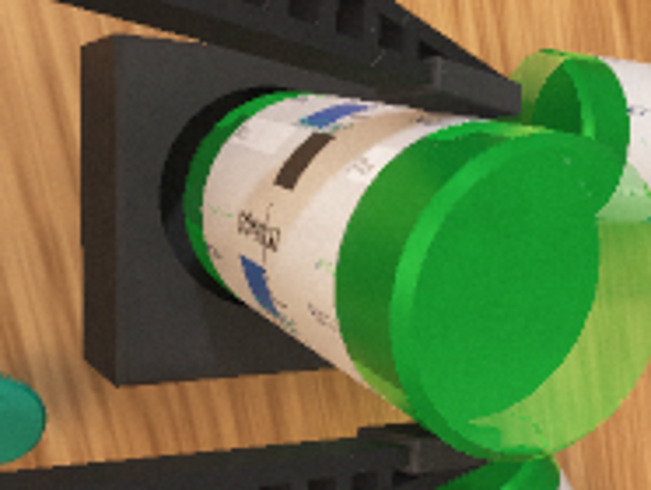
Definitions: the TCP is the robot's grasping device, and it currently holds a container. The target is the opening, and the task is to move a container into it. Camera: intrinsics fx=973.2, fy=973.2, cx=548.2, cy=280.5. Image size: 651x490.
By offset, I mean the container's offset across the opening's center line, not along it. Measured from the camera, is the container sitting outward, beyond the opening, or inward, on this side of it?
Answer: Outward
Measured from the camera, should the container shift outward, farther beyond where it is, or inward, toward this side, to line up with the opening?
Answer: Inward
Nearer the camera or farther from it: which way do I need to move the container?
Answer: Nearer the camera.
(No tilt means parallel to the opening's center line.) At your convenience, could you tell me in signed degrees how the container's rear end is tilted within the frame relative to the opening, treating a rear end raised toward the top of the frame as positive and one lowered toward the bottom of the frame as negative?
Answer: -6°
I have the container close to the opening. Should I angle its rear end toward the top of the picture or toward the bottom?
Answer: Top
